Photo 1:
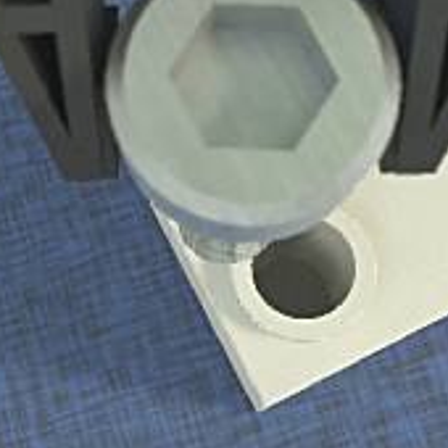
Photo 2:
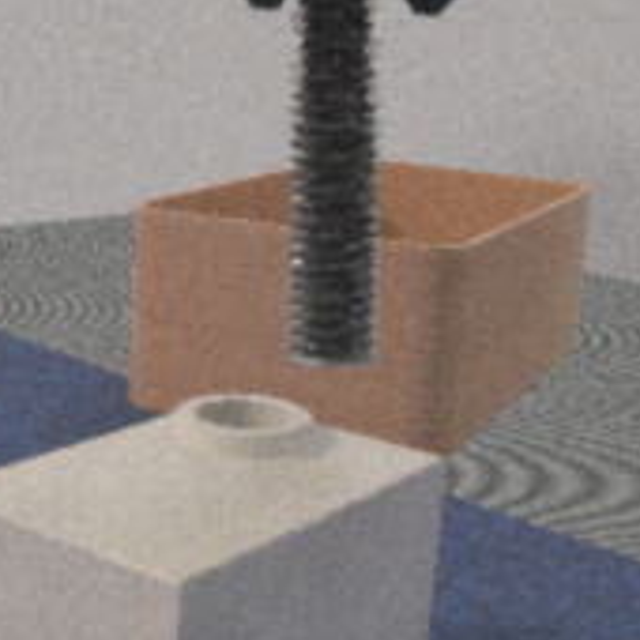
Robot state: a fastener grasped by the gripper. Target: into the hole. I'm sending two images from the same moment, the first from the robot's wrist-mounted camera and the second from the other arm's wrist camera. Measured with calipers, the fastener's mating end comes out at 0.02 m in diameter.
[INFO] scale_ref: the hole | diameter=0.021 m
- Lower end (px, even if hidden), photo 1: (225, 214)
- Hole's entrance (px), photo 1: (303, 267)
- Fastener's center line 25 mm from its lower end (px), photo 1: (229, 193)
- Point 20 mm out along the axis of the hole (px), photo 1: (310, 251)
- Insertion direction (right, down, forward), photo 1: [0.09, 0.24, 0.97]
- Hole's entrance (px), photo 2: (244, 413)
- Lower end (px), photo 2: (331, 358)
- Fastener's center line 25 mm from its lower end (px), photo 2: (333, 240)
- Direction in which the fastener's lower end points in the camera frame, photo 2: [0.00, 0.99, 0.17]
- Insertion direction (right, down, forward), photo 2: [-0.05, 0.98, 0.20]
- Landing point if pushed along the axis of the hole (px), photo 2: (326, 418)
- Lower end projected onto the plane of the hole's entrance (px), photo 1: (226, 227)
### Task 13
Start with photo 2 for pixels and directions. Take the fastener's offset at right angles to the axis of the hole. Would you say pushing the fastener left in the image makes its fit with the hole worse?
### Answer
No
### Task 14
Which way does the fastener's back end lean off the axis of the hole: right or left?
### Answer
Left
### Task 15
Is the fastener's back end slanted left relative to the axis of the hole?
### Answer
Yes
